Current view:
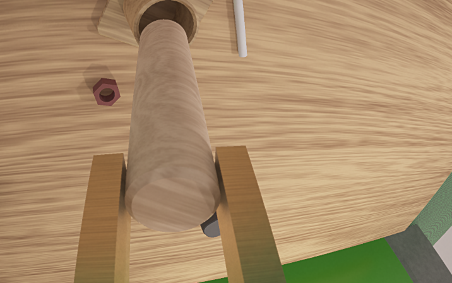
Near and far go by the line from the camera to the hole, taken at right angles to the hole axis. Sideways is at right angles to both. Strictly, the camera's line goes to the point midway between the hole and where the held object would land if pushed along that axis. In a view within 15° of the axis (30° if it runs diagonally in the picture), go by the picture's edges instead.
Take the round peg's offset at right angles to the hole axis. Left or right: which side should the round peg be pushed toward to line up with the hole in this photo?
right
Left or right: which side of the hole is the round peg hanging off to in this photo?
left
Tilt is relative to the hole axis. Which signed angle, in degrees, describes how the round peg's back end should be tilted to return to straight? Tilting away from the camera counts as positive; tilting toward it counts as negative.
+7°
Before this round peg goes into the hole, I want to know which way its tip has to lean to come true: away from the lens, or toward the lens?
Toward the lens
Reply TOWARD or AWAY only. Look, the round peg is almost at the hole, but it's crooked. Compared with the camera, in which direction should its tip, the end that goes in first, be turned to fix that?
TOWARD
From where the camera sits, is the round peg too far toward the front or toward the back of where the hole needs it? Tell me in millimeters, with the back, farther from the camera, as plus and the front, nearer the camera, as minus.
+4.5 mm
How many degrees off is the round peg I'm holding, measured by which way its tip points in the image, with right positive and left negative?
10°
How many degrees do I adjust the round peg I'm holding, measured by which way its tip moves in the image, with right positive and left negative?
-10°
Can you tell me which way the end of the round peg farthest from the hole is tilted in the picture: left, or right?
Left
